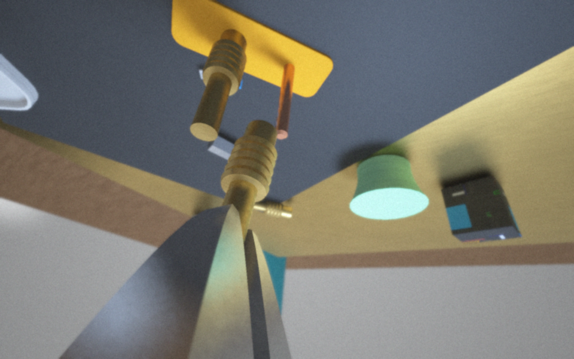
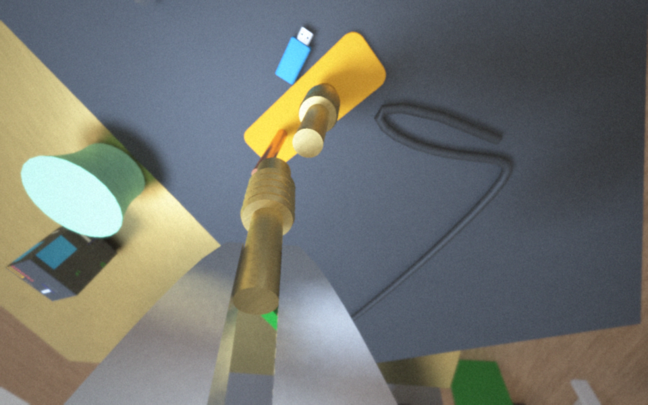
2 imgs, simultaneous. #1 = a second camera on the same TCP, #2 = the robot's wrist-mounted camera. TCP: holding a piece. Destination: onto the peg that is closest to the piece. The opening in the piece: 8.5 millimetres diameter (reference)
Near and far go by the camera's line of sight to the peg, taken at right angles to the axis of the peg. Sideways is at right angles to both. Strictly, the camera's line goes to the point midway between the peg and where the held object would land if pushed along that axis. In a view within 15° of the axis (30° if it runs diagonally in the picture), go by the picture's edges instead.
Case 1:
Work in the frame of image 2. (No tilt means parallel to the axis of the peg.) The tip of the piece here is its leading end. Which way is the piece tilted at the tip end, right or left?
Left
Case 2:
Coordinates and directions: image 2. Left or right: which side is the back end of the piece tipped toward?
Right
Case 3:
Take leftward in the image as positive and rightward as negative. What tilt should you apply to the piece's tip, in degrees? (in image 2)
-9°
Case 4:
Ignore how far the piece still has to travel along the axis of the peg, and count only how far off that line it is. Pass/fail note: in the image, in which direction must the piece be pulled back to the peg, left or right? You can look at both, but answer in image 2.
Left
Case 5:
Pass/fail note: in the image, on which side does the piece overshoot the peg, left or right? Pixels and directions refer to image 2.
Right
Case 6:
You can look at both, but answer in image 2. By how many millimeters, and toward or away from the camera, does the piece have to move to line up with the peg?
10 mm away from the camera.
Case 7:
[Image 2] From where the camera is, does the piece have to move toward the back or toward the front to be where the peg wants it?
back
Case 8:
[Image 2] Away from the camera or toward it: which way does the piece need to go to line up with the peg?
away
